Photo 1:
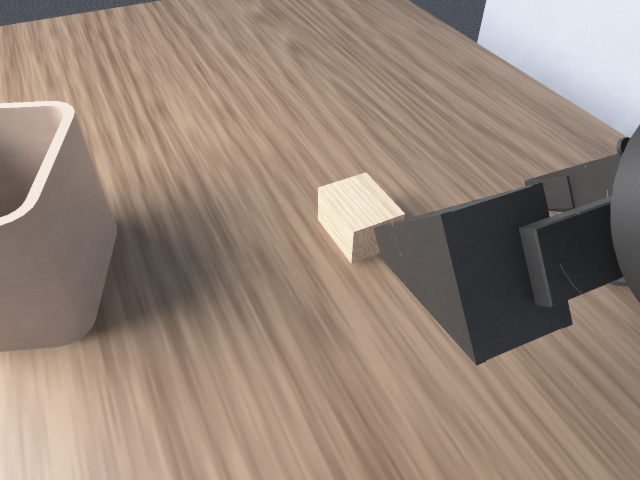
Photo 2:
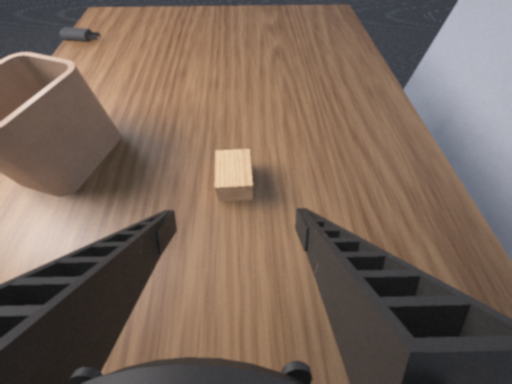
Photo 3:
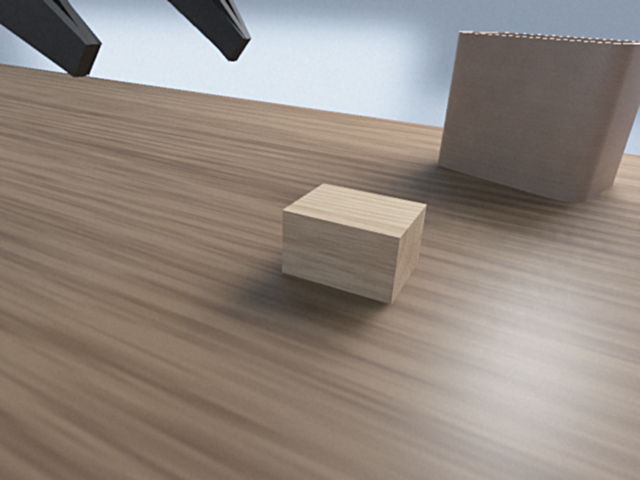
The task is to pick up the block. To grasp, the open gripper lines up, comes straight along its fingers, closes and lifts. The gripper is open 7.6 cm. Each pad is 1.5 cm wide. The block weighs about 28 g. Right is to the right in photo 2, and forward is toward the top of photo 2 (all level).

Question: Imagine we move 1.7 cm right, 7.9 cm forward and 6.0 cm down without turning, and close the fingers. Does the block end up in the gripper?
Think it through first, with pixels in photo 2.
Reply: Open fingertips: [223, 174] and [296, 173]
Their height above the table: 1.8 cm
Way in: a finger hits the block at [214, 187].
Answer: No.

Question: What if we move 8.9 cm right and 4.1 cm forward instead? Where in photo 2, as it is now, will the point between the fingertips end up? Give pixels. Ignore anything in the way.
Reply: [360, 168]

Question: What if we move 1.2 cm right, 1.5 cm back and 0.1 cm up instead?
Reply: [255, 242]
